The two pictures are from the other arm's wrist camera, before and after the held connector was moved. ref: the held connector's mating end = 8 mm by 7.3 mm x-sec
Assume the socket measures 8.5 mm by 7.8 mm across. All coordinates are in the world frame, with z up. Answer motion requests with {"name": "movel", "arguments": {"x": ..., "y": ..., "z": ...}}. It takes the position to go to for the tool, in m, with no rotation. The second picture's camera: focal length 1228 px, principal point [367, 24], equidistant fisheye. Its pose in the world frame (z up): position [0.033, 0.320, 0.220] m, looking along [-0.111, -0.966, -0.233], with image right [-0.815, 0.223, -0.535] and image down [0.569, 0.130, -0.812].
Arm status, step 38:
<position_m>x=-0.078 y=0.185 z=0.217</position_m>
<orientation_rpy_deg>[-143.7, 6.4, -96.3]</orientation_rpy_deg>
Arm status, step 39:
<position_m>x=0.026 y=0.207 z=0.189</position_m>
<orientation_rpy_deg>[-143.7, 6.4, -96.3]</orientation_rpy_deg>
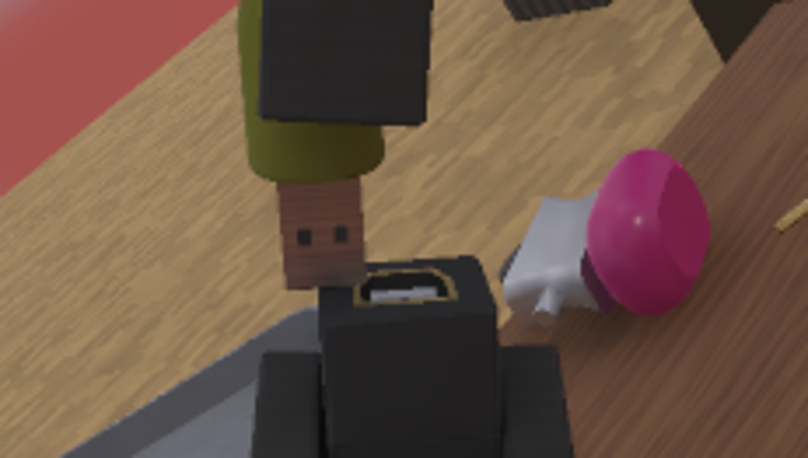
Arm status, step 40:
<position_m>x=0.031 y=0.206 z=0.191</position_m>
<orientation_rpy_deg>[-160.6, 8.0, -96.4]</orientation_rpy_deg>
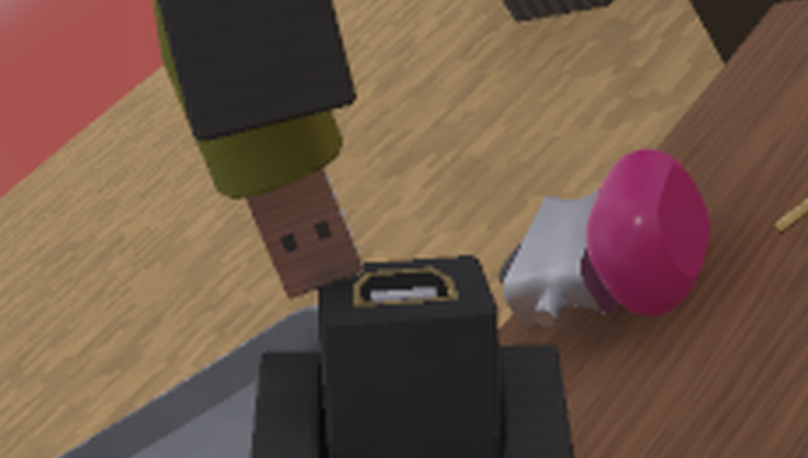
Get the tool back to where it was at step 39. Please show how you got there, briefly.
Now at x=0.031 y=0.206 z=0.191
Move by x=-0.005 y=0.001 z=-0.002
x: 0.031 - 0.005 = 0.026
y: 0.206 + 0.001 = 0.207
z: 0.191 - 0.002 = 0.189
Answer: {"name": "movel", "arguments": {"x": 0.026, "y": 0.207, "z": 0.189}}
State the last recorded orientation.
[-160.6, 8.0, -96.4]
